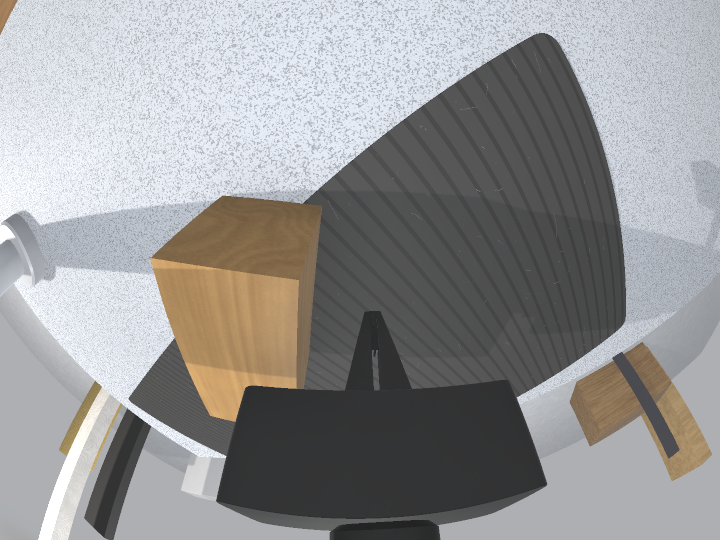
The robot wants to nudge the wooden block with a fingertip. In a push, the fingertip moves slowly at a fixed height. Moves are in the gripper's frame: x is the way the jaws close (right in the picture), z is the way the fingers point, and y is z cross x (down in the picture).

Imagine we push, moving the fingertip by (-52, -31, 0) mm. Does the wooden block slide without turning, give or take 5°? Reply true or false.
false

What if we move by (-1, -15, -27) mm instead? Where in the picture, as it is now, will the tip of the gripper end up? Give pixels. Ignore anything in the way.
(374, 327)

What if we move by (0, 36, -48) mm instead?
(373, 408)
